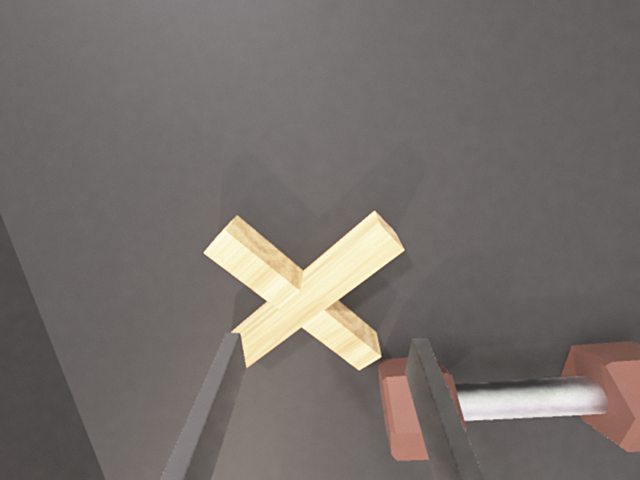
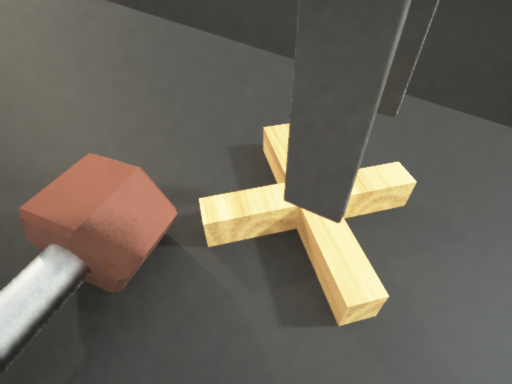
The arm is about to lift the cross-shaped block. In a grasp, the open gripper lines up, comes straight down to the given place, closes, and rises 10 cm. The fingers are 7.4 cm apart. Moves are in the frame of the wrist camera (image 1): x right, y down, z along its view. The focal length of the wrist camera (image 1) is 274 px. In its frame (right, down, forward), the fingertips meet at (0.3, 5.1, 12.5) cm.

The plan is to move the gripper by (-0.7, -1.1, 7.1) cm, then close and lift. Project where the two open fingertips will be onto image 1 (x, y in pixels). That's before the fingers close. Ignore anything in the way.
(262, 293) and (365, 296)

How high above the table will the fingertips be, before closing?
0.5 cm

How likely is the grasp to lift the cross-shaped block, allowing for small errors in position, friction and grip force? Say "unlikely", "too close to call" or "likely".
too close to call

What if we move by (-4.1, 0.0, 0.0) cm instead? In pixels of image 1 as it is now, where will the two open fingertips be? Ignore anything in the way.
(154, 348) and (315, 353)

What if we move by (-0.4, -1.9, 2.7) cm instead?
(250, 296) and (384, 299)

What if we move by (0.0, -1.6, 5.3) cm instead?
(267, 292) and (381, 295)

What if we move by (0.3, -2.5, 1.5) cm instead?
(259, 287) and (404, 291)
